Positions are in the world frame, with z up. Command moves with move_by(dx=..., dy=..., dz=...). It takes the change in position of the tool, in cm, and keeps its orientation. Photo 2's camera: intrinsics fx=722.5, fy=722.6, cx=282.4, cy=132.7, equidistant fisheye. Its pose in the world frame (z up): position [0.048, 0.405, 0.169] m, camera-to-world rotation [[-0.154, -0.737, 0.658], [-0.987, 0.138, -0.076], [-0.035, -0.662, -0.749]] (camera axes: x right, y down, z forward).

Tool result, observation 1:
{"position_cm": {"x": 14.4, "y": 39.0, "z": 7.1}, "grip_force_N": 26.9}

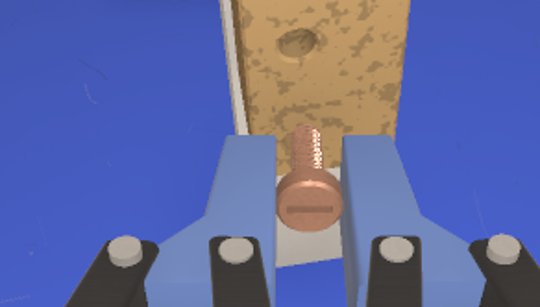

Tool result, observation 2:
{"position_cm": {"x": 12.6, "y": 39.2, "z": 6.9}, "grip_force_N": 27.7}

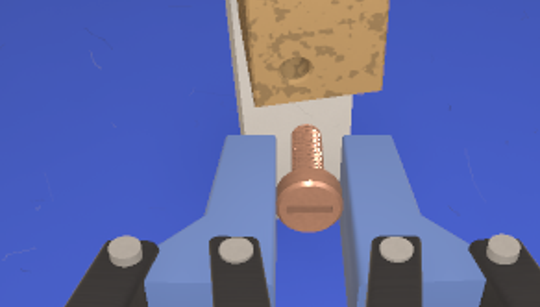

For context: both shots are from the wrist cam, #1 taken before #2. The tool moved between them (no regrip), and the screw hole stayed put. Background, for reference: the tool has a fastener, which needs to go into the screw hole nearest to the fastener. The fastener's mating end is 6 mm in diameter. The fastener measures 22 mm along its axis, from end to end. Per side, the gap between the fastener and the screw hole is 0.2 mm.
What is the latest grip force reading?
27.7 N
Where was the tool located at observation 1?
{"x": 14.4, "y": 39.0, "z": 7.1}
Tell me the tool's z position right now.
6.9 cm
